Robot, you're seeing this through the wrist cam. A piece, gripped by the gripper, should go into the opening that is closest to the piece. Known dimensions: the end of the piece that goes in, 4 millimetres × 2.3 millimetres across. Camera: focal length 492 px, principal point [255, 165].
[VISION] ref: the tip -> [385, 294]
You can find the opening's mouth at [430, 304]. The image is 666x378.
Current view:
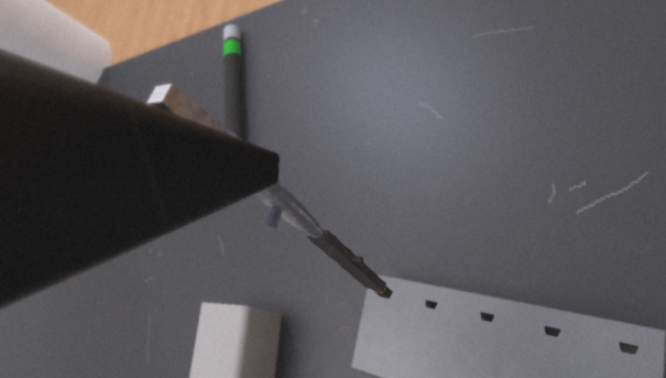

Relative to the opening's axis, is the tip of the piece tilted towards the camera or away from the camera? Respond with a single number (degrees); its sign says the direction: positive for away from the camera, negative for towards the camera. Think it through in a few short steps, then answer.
Tip at [385, 294]
50 mm back along its center line: [290, 209]
If it were straight, that would be at [288, 253]
The difference has a component of 18.5 px away from the camera
At about 3.8 px/mm, that's 18.5 / 3.8 = 4.9 mm
Its rear end leans asin(4.9 / 50) = 6° that way, so its tip points towards the camera
=> -6
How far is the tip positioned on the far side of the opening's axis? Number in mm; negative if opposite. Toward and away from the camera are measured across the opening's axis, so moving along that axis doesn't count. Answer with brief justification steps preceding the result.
Tip at [385, 294], opening at [430, 304]
Gap along the axis ≈ 40.2 mm
Pushed straight in, it lands at [433, 313]
Its miss has a component of 5.5 px towards the camera
Scale that way ≈ 3.02 px/mm
Offset = 5.5 / 3.02 = 1.8 mm
=> -1.8
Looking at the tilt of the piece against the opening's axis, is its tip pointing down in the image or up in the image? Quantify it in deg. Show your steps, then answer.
Tip at [385, 294]
50 mm back along its center line: [290, 209]
If it were straight, that would be at [288, 253]
The difference has a component of 41.8 px up in the image
At about 4.74 px/mm, that's 41.8 / 4.74 = 8.8 mm
Its rear end leans asin(8.8 / 50) = 10° that way, so its tip points down in the image
=> 10° down
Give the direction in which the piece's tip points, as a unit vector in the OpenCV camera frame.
[0.58, 0.53, 0.62]
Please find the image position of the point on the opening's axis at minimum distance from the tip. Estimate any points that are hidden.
[383, 283]
